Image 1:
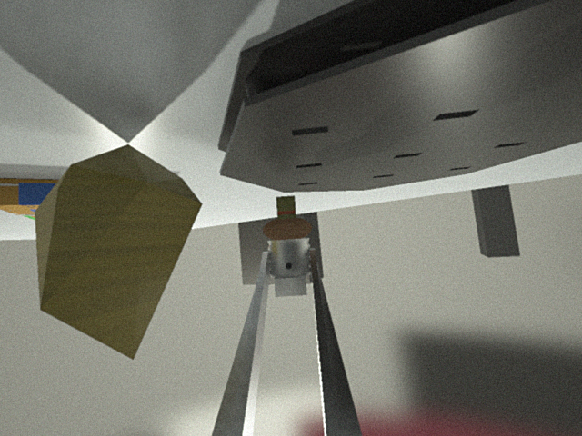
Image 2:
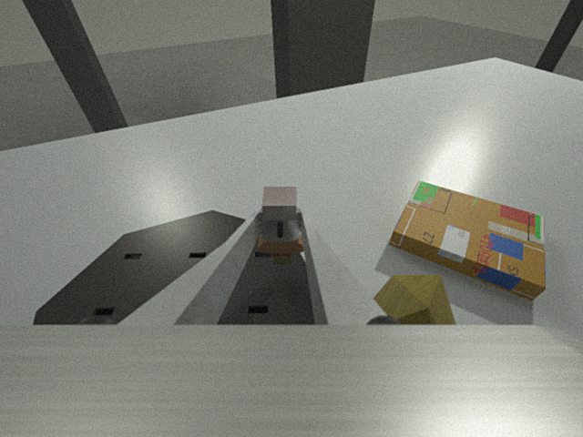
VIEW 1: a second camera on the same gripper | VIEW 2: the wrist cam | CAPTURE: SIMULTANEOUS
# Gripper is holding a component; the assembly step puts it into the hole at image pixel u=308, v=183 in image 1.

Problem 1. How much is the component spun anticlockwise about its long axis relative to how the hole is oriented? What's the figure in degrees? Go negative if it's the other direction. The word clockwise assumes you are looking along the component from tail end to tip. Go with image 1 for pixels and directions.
0
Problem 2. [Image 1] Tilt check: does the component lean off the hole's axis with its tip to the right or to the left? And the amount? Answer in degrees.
1 degree right
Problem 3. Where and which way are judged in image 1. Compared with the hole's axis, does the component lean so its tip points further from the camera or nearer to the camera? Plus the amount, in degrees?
0 degrees
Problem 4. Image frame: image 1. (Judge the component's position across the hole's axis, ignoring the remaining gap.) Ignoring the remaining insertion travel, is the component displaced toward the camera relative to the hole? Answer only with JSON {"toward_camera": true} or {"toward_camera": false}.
{"toward_camera": true}
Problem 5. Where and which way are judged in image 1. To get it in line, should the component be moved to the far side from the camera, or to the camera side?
To the far side from the camera, 14.1 mm.
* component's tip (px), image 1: x=285, y=196
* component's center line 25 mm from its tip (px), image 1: x=288, y=240
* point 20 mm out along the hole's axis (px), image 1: x=311, y=215
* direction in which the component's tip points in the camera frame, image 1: [-0.07, -0.99, 0.08]
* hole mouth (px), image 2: x=263, y=254
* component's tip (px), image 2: x=282, y=262
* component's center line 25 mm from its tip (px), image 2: x=281, y=235
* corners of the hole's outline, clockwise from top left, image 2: x=254, y=251, x=272, y=251, x=271, y=256, x=254, y=257
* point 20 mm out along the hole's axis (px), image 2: x=260, y=234
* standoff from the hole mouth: 9.0 mm
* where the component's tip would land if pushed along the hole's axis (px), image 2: x=282, y=270
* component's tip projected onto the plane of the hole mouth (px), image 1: x=284, y=181
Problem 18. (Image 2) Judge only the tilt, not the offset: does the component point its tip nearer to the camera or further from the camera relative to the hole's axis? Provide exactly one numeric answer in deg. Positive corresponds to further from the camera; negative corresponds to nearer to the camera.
0
